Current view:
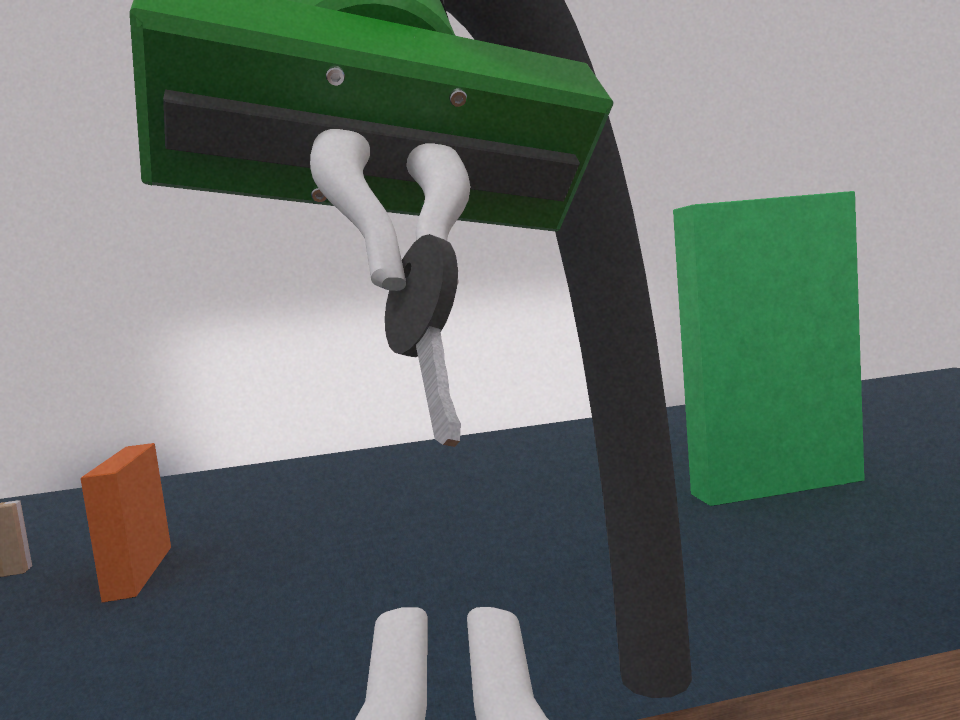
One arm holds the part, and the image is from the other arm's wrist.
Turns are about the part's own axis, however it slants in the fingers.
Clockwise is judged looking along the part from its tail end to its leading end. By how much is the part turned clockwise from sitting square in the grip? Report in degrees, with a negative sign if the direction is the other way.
-16

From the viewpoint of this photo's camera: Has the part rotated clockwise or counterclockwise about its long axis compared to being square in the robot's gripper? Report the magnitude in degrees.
16° clockwise

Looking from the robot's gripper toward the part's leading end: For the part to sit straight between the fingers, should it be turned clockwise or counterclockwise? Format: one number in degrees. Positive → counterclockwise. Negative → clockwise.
-16
